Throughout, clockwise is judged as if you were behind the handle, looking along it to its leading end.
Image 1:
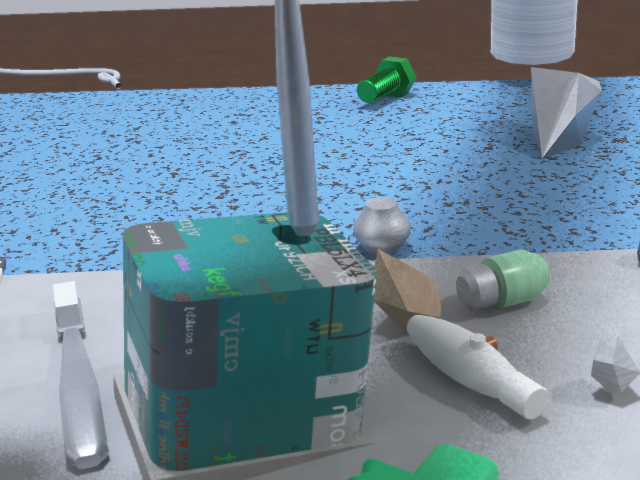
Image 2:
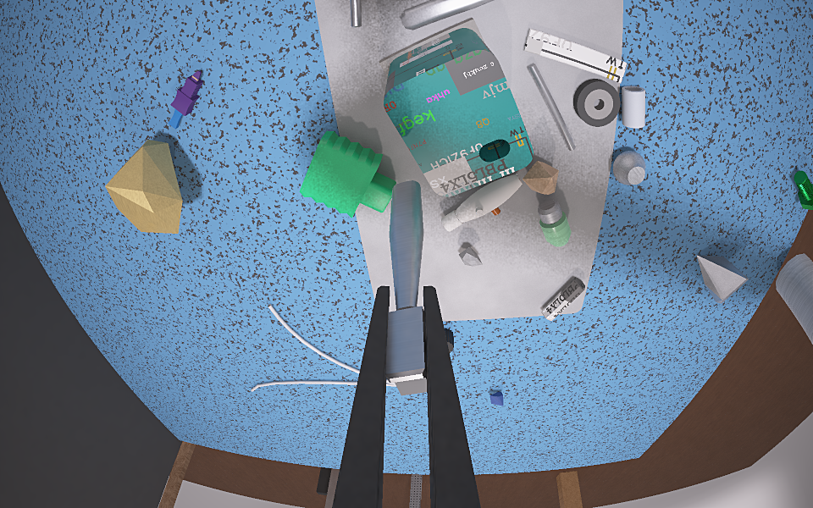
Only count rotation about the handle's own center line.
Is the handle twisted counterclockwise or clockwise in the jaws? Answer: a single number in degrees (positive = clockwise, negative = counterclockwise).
-15
